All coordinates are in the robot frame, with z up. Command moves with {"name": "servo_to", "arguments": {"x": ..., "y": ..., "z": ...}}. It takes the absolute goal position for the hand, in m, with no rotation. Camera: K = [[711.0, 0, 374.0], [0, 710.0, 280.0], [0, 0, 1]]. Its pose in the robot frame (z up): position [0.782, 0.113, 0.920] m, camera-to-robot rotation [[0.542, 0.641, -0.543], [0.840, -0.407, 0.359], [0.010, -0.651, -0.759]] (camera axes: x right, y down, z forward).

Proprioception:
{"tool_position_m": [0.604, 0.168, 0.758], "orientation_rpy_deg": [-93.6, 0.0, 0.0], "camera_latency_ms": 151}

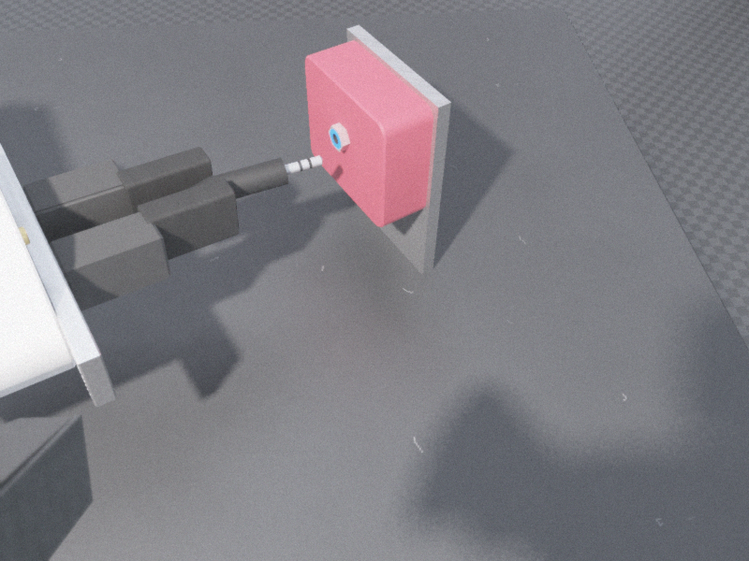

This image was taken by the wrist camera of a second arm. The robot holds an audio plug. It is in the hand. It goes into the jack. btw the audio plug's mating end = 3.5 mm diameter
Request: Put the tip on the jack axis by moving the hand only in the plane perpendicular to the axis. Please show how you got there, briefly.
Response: Now at [0.604, 0.168, 0.758]
Move by [-0.006, 0.000, 0.002]
x: 0.604 - 0.006 = 0.598
y: 0.168 + 0.000 = 0.168
z: 0.758 + 0.002 = 0.760
Final answer: {"name": "servo_to", "arguments": {"x": 0.598, "y": 0.168, "z": 0.760}}
